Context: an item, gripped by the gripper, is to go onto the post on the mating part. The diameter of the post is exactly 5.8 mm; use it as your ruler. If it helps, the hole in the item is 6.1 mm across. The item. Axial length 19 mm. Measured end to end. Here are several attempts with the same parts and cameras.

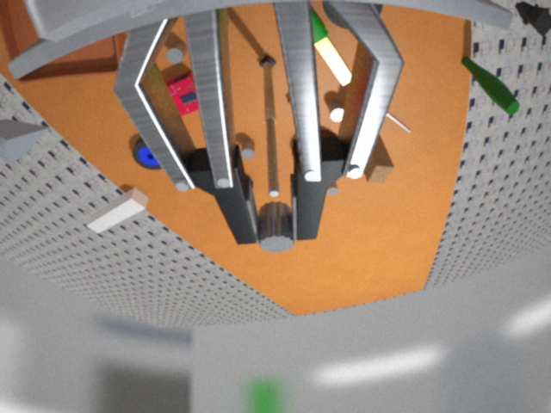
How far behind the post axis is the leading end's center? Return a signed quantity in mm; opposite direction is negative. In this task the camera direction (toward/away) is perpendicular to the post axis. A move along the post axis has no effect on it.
0.0
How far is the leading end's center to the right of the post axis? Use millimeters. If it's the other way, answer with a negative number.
0.0
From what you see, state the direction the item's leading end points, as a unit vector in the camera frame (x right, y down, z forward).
[-0.04, -0.81, 0.59]

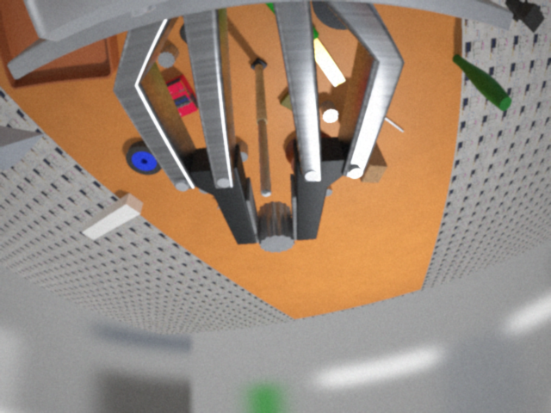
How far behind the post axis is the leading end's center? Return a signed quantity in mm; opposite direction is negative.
0.8
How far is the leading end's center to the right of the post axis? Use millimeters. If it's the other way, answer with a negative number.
3.5
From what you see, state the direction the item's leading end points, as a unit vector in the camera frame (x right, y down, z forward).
[-0.07, -0.80, 0.60]

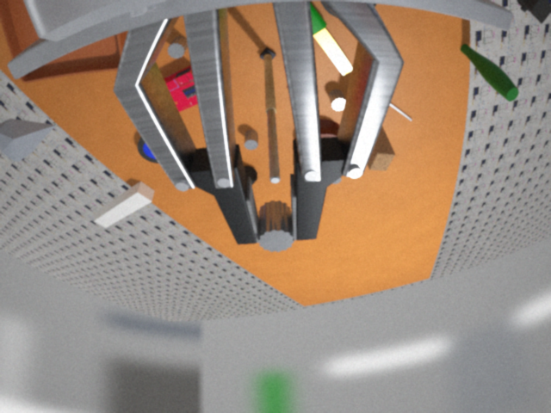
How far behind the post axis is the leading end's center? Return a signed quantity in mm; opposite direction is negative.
1.8
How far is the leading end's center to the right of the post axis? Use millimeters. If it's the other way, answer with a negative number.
-1.0
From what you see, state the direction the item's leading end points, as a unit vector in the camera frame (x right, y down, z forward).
[-0.03, -0.70, 0.71]

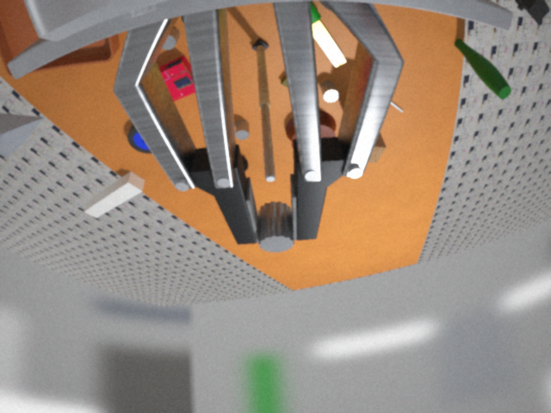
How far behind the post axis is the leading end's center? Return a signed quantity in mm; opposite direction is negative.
-2.5
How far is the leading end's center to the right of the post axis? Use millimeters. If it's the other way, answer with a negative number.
1.0
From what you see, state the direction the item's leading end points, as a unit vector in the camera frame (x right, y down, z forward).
[-0.04, -0.81, 0.59]

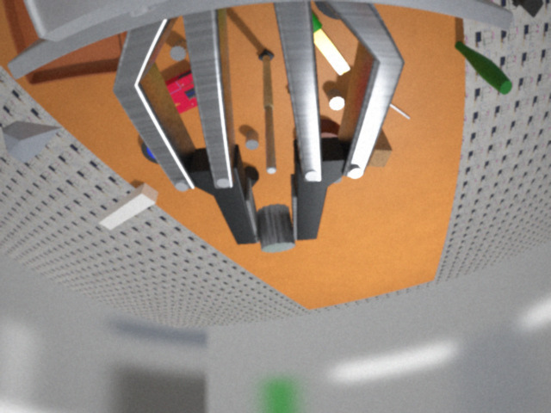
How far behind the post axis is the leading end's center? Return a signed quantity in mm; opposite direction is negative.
-2.5
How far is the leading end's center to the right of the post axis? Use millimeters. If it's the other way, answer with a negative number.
-0.2
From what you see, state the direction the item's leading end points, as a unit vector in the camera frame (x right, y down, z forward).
[-0.14, -0.91, 0.40]

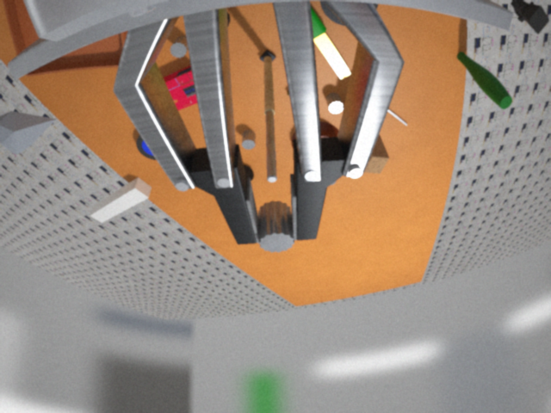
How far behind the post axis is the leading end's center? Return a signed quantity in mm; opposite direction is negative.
-3.6
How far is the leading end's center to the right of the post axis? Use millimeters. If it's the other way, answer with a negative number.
0.7
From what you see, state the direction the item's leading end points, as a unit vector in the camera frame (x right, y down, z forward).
[-0.05, -0.76, 0.65]

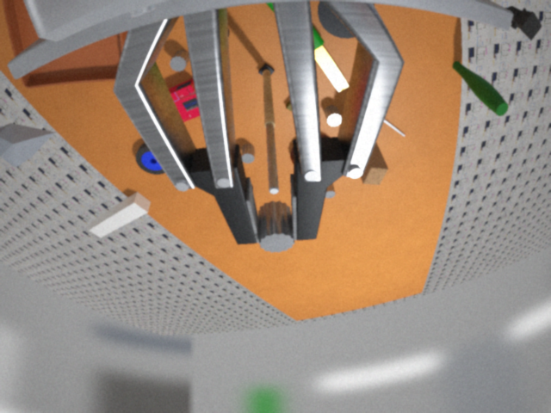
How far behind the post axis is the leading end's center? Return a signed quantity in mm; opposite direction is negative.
-6.9
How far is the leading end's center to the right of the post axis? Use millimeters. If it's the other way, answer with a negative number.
-0.4
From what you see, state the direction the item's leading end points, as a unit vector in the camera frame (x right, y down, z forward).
[-0.06, -0.77, 0.64]

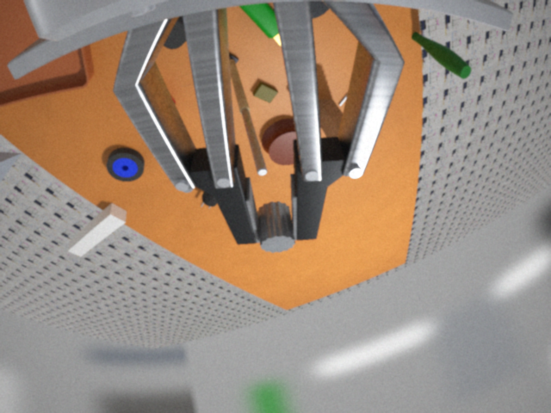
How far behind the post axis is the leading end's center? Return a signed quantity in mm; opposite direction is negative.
0.0
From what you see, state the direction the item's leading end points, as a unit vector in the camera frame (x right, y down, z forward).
[-0.11, -0.81, 0.58]
